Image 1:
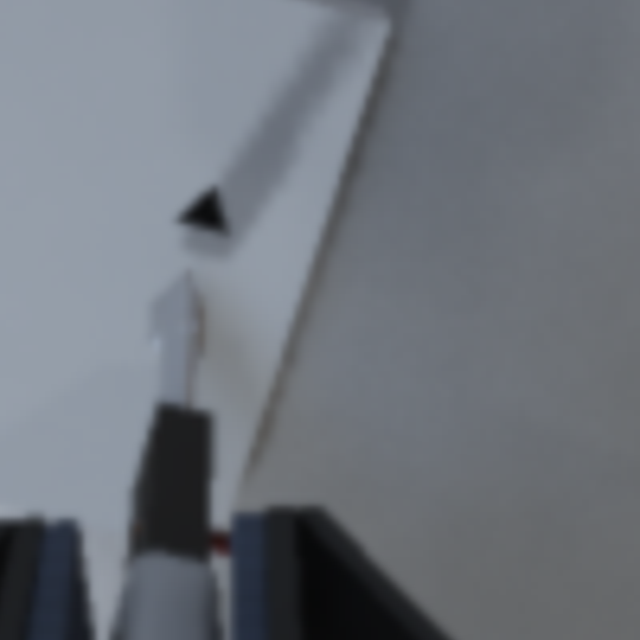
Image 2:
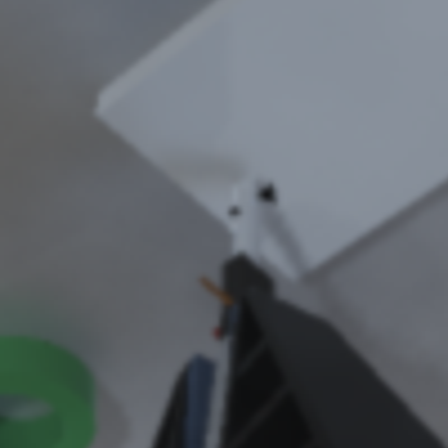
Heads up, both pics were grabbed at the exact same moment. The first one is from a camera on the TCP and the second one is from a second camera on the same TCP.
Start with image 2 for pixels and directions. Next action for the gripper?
Tilt the grasped part's tail end 4° right and 4° away from the camera, pivoting on its tip. Move the grasped part 3.0 mm right and 5.2 mm away from the camera. Then push it straight in.
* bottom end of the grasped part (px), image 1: (182, 290)
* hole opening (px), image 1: (206, 213)
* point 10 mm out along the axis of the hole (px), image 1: (204, 259)
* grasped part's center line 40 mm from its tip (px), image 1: (163, 608)
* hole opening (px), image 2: (267, 194)
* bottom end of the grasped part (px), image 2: (247, 182)
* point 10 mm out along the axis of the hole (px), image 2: (273, 232)
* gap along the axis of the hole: 2.6 mm
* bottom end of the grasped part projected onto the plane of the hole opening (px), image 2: (245, 173)
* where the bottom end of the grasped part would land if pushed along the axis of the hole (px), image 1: (183, 278)

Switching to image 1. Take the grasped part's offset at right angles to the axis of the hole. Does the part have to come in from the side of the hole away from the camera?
Yes

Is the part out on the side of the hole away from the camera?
Yes
